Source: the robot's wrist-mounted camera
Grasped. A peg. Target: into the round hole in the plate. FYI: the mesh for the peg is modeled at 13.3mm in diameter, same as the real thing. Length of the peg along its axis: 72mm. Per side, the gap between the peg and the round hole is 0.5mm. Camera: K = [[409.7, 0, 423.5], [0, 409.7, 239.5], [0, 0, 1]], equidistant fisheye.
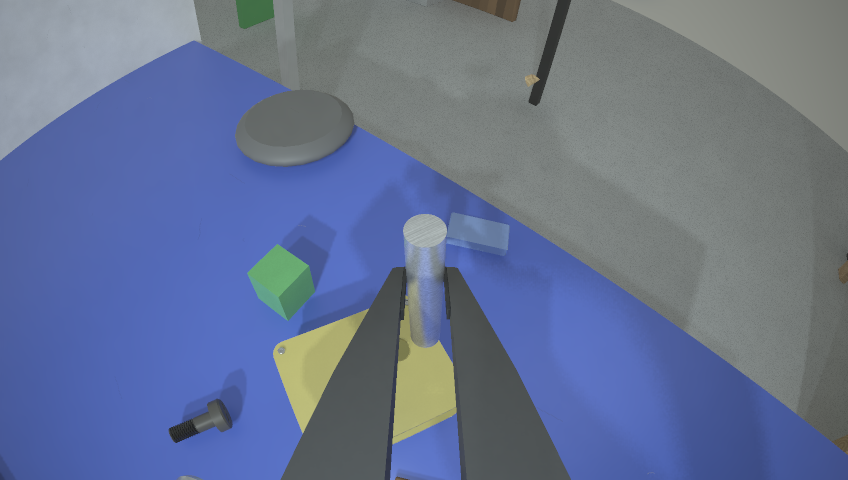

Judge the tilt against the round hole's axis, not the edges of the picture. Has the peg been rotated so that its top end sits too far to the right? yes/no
no
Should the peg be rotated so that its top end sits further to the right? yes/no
yes
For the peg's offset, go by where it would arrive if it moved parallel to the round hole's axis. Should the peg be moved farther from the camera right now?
Yes
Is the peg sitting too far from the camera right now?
No
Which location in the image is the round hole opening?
(397, 348)
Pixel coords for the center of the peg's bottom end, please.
(425, 334)
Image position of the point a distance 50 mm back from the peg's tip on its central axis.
(425, 272)
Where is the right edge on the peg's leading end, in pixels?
(440, 336)
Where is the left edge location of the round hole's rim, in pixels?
(384, 346)
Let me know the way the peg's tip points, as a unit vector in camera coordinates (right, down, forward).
[0.00, 0.62, 0.78]
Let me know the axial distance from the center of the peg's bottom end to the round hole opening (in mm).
43.7 mm
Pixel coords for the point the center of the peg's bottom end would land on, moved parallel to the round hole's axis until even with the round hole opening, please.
(417, 367)
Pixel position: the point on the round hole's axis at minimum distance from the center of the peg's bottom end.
(401, 312)
